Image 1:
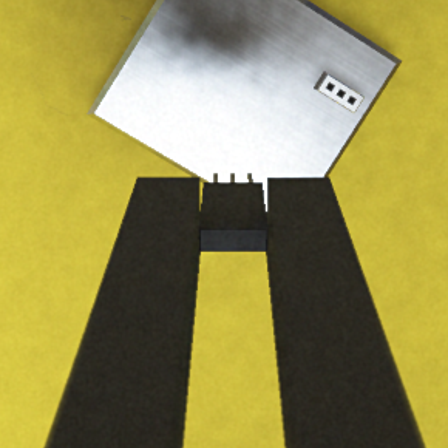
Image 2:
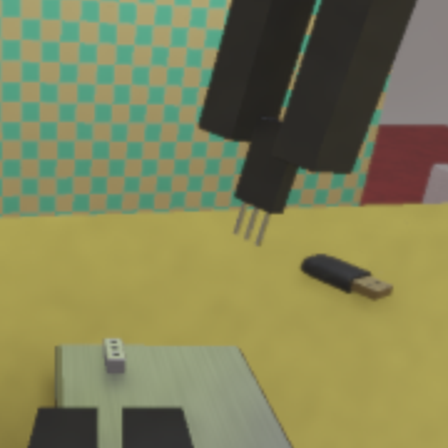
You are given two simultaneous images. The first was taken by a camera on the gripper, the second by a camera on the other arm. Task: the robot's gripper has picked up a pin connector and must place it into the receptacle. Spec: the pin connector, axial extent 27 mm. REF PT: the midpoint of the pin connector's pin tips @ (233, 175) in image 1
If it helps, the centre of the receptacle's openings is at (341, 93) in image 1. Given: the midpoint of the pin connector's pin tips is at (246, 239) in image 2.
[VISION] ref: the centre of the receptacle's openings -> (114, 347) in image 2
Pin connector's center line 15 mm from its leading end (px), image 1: (233, 207)
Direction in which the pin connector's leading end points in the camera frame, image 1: [0.00, -0.25, 0.97]
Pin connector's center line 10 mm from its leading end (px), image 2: (259, 199)
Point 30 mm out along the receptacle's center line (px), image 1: (372, 112)
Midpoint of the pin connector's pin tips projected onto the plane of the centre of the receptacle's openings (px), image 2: (221, 390)
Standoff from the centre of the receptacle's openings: 42.2 mm
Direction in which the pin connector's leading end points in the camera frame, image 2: [-0.22, 0.89, 0.41]
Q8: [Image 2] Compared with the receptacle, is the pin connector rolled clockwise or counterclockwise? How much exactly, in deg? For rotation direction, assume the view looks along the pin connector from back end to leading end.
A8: 32° counterclockwise
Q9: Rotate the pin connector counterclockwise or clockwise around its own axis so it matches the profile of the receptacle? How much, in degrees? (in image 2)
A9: 32° clockwise
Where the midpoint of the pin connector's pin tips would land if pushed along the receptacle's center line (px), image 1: (221, 134)
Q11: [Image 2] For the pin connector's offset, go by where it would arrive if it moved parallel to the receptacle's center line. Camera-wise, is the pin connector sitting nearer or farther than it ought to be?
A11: nearer
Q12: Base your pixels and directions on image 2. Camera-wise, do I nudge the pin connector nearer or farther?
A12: farther
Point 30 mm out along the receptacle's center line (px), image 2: (122, 251)
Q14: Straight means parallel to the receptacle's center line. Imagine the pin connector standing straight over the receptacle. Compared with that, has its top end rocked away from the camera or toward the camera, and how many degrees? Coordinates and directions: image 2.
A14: Away from the camera, 3 degrees.
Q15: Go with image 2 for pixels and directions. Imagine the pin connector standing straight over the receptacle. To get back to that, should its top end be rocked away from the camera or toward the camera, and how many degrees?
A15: Toward the camera, 3 degrees.
